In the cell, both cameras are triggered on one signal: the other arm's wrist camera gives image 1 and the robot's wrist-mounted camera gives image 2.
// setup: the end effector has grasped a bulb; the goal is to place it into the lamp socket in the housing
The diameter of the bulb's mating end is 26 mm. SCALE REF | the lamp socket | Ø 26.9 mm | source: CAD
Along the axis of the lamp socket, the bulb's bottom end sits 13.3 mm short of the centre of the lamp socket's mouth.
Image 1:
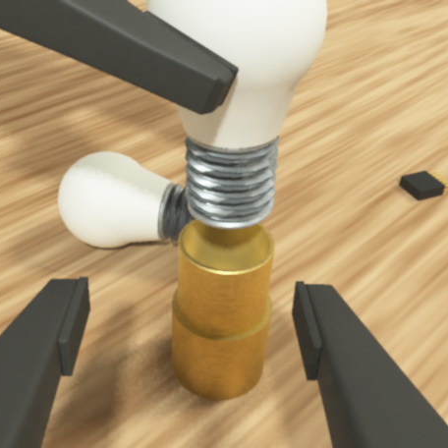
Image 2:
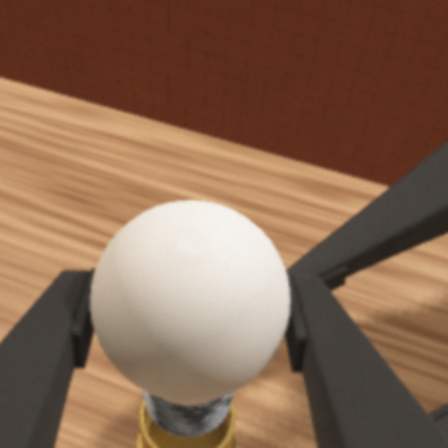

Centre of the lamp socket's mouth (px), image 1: [226, 240]
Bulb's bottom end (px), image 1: [229, 205]
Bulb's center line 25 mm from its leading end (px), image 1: [232, 128]
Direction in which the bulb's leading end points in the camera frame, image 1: [0.00, 0.80, 0.60]
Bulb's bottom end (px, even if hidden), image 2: [188, 394]
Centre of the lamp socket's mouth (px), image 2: [187, 413]
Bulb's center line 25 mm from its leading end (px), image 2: [189, 357]
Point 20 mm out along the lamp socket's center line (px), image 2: [188, 385]
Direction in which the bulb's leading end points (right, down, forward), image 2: [-0.03, 0.62, 0.79]
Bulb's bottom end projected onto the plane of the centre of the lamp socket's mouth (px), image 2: [187, 413]
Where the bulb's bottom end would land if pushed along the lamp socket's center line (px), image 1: [227, 240]

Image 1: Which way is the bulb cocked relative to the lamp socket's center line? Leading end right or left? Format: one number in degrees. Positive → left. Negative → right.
-2.1

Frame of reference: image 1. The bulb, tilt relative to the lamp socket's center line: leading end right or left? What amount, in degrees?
2.1° right

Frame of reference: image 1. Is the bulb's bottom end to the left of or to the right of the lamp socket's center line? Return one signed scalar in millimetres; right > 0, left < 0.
0.2

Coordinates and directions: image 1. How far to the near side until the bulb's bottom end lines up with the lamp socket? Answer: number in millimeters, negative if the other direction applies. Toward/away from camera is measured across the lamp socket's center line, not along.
-0.1
